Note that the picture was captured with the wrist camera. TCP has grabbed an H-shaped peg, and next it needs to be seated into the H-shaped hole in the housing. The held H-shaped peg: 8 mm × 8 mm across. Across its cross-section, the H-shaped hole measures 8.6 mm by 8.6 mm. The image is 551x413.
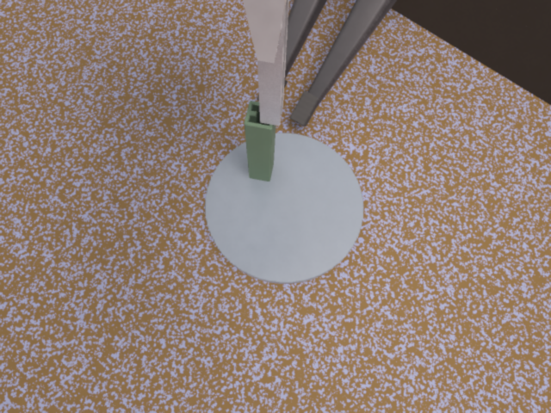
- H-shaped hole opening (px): (260, 114)
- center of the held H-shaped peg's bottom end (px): (271, 115)
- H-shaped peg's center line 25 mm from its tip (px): (271, 77)
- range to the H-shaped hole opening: 16.4 cm
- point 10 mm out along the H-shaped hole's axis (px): (260, 100)
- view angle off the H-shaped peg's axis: 32°
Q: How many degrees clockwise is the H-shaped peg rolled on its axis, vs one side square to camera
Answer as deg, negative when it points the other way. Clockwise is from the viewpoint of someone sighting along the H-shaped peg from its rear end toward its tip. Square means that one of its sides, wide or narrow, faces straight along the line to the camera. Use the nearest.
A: 10
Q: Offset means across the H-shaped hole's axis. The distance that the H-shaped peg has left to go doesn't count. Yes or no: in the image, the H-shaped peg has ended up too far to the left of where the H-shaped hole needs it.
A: No
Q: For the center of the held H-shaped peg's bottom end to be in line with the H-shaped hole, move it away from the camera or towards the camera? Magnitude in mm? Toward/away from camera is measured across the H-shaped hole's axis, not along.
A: away, 1.5 mm
